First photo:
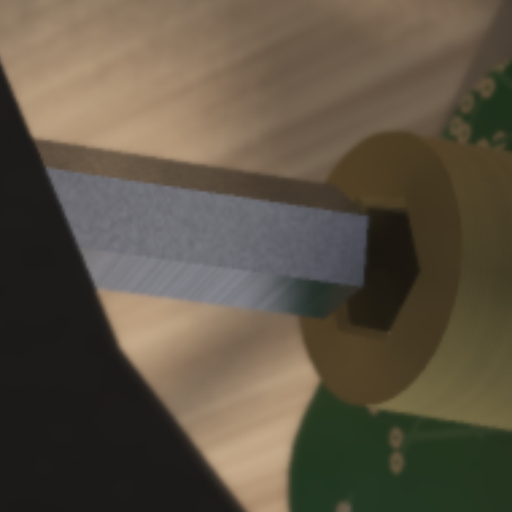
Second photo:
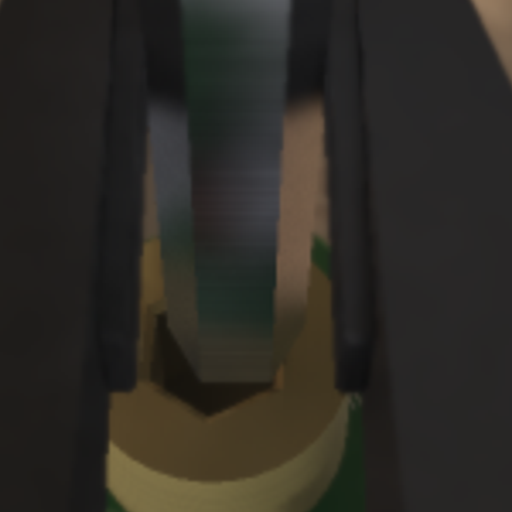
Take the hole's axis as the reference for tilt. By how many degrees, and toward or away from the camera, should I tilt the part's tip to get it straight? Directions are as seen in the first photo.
2.6 degrees, toward the camera.
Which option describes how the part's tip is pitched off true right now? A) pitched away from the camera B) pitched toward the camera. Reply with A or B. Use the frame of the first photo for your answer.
A
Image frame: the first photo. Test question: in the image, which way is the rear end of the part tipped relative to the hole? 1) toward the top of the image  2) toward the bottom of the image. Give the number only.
2
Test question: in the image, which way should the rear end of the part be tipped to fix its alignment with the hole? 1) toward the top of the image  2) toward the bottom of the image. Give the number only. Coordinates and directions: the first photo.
1
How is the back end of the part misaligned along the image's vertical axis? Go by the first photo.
Tilted down
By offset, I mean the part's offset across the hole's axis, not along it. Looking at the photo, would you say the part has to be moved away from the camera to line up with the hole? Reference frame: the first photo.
Yes
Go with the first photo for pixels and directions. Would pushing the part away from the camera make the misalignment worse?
No
